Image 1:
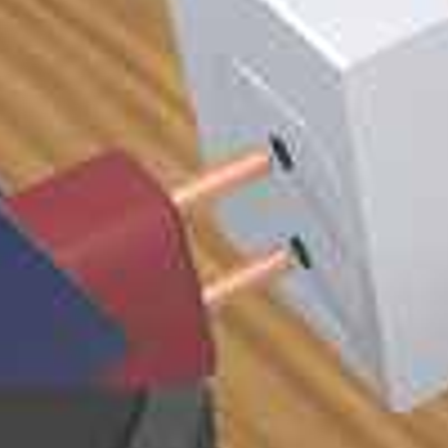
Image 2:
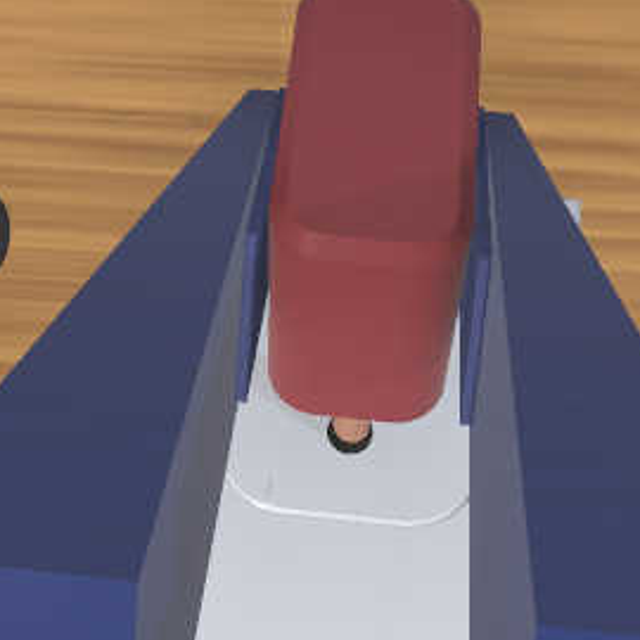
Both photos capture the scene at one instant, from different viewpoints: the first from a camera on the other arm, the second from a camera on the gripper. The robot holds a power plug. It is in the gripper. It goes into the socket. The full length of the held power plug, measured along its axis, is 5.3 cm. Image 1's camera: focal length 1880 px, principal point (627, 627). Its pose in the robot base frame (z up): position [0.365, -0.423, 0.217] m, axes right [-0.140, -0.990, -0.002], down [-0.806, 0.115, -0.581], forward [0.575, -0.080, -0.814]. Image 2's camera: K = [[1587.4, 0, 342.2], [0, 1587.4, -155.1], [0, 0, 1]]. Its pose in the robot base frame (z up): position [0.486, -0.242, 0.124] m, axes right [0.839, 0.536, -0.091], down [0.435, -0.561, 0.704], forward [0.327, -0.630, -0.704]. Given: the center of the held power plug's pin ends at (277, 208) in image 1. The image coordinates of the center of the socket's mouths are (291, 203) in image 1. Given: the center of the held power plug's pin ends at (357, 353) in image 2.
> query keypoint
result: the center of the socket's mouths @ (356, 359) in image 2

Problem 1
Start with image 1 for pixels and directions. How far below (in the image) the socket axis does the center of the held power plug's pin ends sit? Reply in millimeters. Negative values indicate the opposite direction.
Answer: -0.4
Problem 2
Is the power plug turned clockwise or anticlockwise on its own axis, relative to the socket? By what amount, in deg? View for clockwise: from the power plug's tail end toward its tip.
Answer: 0.0°
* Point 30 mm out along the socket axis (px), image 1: (110, 294)
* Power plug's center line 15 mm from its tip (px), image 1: (187, 253)
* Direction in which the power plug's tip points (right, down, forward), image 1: [0.78, -0.51, 0.36]
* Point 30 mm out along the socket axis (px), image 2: (368, 232)
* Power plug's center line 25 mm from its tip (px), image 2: (367, 247)
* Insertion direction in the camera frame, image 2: [-0.04, 0.70, 0.71]
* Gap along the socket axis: 2.3 mm
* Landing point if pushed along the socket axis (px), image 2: (357, 362)
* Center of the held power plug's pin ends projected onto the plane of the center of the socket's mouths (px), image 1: (290, 201)
